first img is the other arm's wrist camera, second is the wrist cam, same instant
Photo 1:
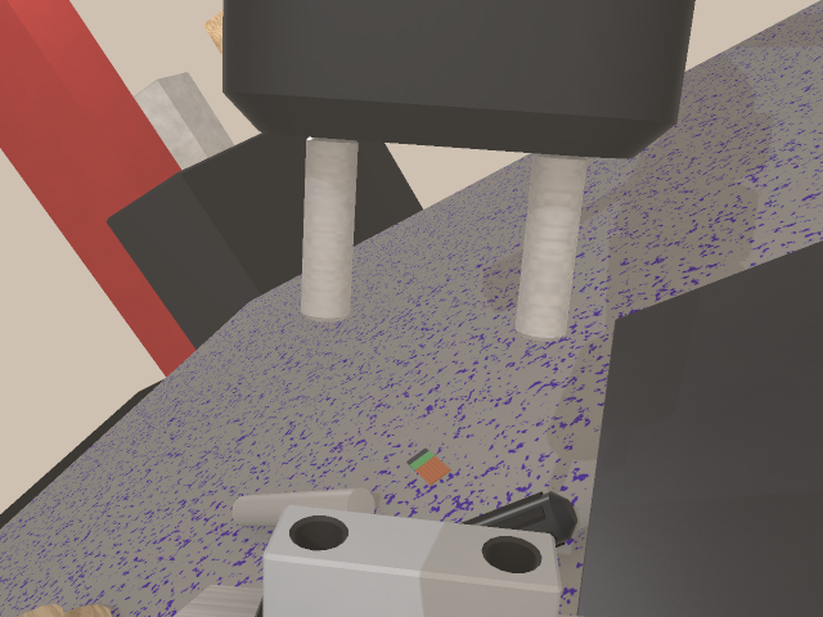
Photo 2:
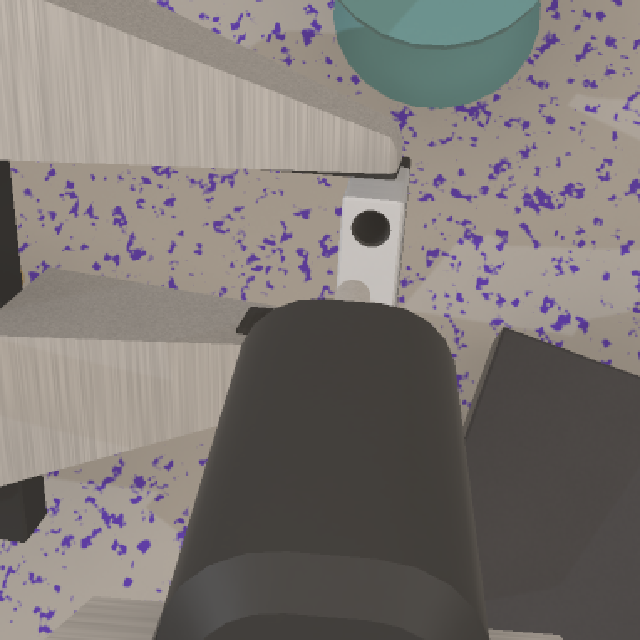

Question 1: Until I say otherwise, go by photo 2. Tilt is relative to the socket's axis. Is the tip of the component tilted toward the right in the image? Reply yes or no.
no
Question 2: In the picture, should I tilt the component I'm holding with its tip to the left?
No
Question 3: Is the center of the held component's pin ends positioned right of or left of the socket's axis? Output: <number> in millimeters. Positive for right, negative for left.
-0.3
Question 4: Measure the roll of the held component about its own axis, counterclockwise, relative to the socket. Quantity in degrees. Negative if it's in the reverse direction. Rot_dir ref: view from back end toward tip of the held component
0
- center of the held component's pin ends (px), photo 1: (431, 326)
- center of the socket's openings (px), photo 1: (414, 543)
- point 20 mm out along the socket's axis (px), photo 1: (429, 353)
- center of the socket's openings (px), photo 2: (366, 287)
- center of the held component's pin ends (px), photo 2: (347, 360)
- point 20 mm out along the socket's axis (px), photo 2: (352, 350)
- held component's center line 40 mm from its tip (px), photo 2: (329, 574)
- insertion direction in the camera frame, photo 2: [0.10, -0.37, 0.92]
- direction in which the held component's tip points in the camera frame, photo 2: [0.03, -0.37, 0.93]
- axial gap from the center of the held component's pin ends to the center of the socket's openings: 22.7 mm
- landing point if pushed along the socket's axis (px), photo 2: (363, 287)
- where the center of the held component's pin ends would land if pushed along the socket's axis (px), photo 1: (414, 545)
